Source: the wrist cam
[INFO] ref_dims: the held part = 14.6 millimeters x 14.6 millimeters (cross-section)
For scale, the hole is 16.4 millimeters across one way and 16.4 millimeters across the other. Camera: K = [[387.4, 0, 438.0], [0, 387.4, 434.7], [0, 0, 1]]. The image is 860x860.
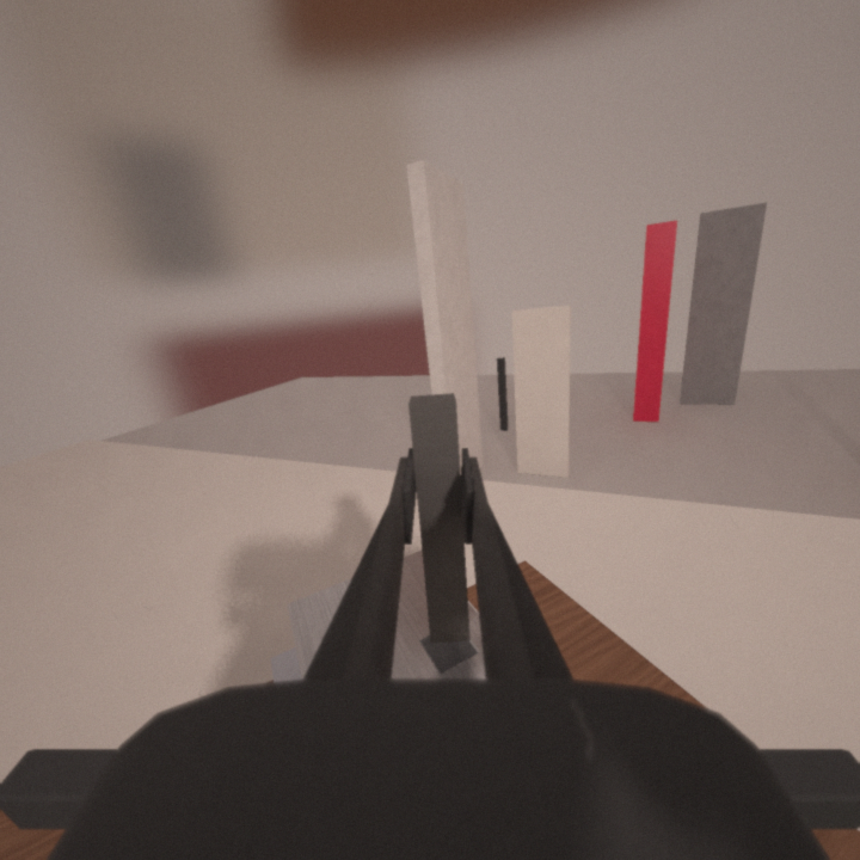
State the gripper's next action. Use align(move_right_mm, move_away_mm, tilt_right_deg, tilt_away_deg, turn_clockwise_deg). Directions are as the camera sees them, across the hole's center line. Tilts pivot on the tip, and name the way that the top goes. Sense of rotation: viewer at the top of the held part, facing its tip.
align(-1.1, -0.3, -2, -4, -26)
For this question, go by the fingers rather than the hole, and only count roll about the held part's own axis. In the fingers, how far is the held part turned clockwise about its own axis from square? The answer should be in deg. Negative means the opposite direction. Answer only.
-1
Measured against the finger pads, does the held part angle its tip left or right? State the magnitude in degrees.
Right, 4°
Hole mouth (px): (449,646)
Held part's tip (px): (449,627)
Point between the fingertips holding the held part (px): (438,472)
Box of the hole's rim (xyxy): [421, 623, 478, 672]
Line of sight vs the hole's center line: 42°
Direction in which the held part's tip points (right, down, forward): [0.07, 0.96, 0.27]
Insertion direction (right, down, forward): [0.10, 0.94, 0.34]
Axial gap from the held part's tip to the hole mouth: 9.2 mm
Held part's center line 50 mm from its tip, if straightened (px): (435,514)
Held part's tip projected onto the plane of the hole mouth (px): (451,645)
